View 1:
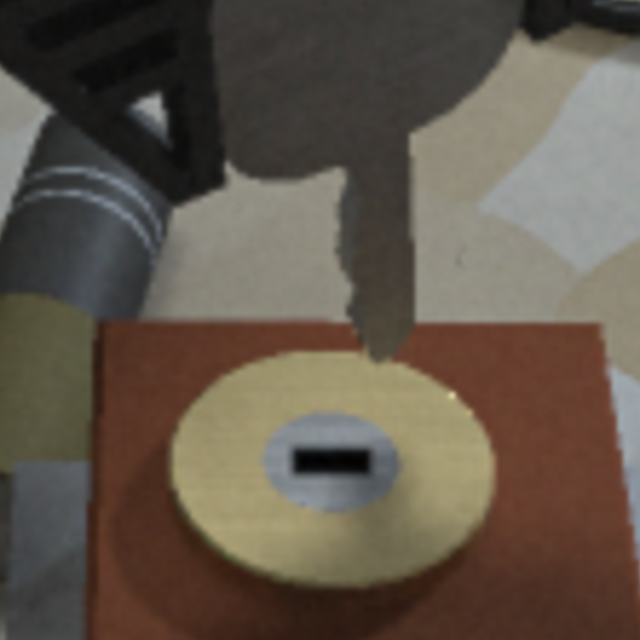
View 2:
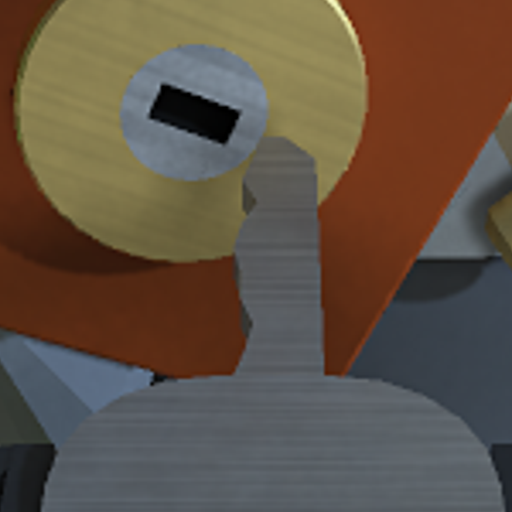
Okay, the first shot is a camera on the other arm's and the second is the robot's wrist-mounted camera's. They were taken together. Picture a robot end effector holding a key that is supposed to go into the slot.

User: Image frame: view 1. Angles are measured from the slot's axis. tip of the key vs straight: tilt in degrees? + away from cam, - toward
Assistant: +9.5°

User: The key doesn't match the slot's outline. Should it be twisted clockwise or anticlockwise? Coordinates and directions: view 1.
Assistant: clockwise

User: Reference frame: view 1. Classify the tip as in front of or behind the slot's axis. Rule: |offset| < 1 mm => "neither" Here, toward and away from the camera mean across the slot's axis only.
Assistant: behind

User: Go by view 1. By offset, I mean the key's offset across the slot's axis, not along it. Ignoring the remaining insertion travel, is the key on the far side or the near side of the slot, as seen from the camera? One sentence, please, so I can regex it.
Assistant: It is on the far side.

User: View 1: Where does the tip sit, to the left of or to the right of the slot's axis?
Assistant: right

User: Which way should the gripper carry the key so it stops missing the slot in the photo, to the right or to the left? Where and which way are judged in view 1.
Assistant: It should carry it to the left.

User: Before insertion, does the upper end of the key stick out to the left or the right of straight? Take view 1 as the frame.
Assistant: left
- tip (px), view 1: (377, 351)
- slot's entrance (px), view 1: (331, 461)
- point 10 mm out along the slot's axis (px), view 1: (336, 382)
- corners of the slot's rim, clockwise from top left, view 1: (290, 447), (370, 448), (372, 475), (291, 474)
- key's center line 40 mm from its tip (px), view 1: (358, 21)
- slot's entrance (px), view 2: (194, 114)
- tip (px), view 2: (273, 151)
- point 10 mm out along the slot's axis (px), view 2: (210, 172)
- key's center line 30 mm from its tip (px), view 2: (273, 420)
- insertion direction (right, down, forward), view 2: [-0.16, -0.62, 0.77]
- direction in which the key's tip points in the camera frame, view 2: [0.00, -0.70, 0.72]
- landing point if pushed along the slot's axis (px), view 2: (252, 92)
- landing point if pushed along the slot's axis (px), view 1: (370, 433)

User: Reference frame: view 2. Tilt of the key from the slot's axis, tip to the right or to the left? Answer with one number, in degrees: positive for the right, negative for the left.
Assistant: 10.4
